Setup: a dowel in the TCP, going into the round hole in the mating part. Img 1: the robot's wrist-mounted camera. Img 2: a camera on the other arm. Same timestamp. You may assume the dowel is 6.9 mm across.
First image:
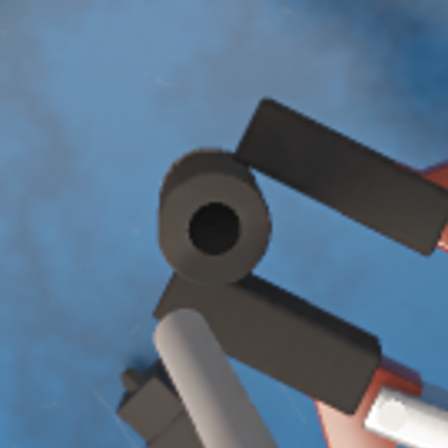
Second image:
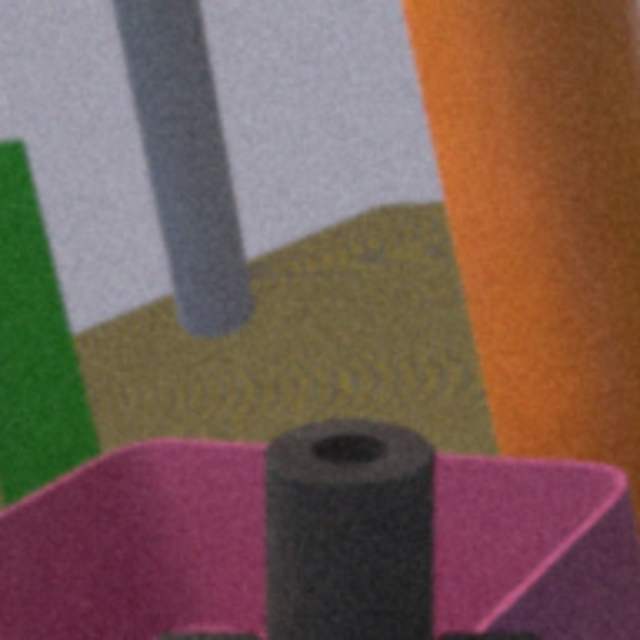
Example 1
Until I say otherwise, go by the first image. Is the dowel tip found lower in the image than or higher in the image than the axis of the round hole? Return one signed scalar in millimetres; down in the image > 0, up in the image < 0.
11.0

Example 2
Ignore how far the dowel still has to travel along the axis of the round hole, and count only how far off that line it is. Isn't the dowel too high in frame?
No

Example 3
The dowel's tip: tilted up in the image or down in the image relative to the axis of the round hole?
up

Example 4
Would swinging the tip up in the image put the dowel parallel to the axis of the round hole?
no

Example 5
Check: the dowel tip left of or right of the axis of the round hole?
left

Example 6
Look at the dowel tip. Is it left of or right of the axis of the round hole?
left
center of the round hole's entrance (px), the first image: (214, 228)
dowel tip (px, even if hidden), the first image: (180, 332)
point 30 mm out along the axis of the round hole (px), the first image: (222, 271)
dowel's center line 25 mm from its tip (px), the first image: (236, 437)
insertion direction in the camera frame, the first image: [-0.14, 0.04, 0.99]
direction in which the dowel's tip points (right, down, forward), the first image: [-0.38, -0.22, 0.90]
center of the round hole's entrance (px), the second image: (350, 448)
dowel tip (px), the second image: (217, 316)
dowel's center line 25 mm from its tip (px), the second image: (169, 70)
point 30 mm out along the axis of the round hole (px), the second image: (350, 125)
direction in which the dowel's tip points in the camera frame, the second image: [0.12, 0.88, 0.46]
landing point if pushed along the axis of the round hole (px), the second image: (219, 451)
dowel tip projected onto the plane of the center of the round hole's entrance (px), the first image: (179, 310)
